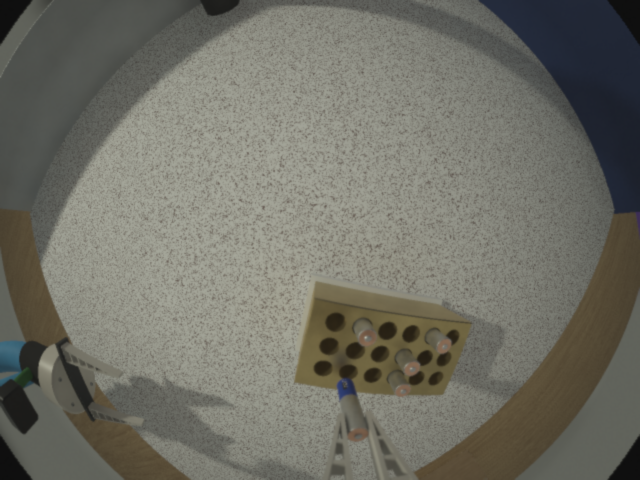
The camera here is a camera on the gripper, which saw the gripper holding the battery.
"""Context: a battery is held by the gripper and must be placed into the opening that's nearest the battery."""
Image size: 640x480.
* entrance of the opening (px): x=348, y=372
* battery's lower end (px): x=345, y=384
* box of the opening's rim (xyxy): [338, 364, 358, 380]
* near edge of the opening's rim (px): x=347, y=364
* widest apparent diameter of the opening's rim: 20 px
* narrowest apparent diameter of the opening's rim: 15 px
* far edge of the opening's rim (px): x=349, y=379
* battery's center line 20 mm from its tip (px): x=350, y=404
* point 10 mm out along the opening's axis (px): x=350, y=380
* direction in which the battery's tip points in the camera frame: [-0.04, 0.01, 1.00]
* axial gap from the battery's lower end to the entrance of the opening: 9 mm
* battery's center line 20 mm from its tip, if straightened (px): x=348, y=405
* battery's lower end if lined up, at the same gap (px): x=350, y=380
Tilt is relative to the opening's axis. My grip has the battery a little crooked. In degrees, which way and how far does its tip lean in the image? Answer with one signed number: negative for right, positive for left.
2°
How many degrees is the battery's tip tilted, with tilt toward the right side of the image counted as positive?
-2°
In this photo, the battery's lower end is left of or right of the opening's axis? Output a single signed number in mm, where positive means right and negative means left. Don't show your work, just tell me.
-3
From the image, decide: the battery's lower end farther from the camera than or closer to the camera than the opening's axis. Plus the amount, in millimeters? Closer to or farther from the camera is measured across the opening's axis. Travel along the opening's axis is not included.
3 mm farther
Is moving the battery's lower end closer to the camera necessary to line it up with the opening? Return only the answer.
yes
